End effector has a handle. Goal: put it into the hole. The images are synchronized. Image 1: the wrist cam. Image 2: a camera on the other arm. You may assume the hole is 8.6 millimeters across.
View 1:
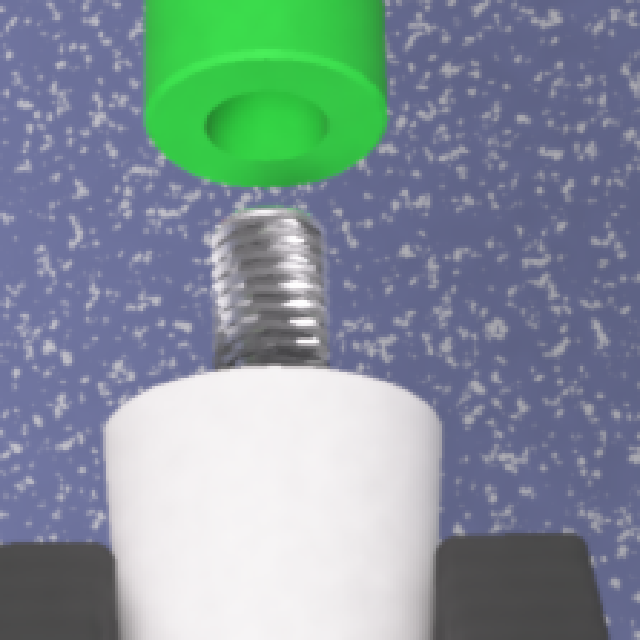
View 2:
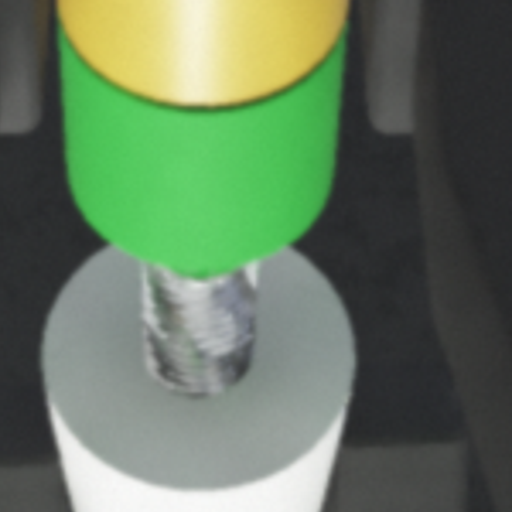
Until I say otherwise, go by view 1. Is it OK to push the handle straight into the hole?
Yes. It's lined up and straight, so guide it straight in.
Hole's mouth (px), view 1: (266, 127)
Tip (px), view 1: (269, 233)
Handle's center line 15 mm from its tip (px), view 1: (273, 440)
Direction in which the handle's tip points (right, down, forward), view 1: [-0.02, -0.96, 0.27]
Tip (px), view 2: (200, 231)
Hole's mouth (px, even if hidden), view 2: (200, 162)
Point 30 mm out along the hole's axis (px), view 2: (197, 405)
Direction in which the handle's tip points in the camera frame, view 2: [0.01, -0.67, -0.75]
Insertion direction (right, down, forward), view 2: [0.01, -0.67, -0.74]
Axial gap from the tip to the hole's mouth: 8 mm
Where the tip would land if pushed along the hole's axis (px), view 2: (201, 159)
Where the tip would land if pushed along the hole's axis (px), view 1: (267, 128)

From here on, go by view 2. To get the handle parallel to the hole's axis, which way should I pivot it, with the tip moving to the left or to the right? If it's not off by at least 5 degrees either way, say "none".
none
